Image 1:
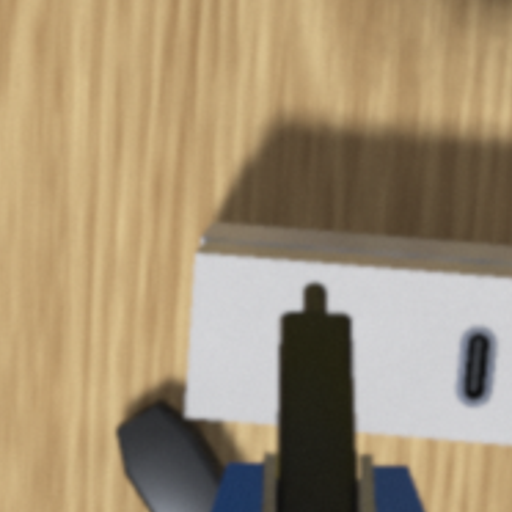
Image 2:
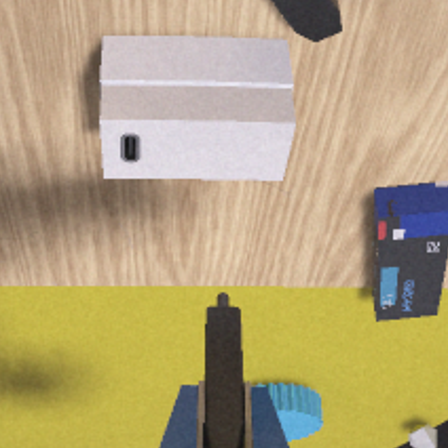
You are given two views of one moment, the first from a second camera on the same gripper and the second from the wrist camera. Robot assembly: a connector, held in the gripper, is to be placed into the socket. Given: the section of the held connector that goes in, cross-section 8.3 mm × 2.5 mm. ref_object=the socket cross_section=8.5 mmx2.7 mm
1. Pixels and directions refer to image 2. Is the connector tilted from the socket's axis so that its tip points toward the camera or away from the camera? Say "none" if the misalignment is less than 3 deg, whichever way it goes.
Away
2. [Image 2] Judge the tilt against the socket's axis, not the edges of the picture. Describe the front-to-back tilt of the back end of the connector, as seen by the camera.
Leaning toward the camera
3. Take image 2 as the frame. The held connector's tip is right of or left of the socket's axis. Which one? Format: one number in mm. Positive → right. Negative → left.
19.6
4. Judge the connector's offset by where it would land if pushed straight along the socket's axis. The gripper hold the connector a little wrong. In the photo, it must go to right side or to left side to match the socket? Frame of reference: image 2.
Left side
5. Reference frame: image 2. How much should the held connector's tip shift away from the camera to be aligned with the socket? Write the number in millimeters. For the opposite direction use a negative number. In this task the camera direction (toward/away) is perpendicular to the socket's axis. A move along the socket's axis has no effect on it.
-12.1
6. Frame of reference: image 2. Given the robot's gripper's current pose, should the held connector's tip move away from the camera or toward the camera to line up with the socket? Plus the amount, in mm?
12.1 mm toward
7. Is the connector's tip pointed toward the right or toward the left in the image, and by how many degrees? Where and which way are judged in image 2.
Toward the right, 3°
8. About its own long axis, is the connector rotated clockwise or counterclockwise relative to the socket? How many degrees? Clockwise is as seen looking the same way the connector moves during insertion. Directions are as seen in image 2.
3 deg counterclockwise
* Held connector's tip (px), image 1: (314, 313)
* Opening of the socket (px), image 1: (476, 366)
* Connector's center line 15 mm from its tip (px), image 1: (314, 406)
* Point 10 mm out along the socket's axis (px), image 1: (482, 384)
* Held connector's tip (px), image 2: (222, 307)
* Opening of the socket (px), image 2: (130, 148)
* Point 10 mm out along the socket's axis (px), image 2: (129, 183)
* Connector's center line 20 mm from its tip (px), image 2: (223, 367)
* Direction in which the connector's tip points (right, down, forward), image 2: [0.03, -0.62, 0.79]
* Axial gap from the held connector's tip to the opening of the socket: 34.5 mm
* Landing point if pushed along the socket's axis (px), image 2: (216, 179)
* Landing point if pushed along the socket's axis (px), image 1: (322, 263)
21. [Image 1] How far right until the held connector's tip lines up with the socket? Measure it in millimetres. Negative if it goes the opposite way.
19.2
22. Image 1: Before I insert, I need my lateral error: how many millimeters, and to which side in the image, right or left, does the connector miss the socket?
19.2 mm, left
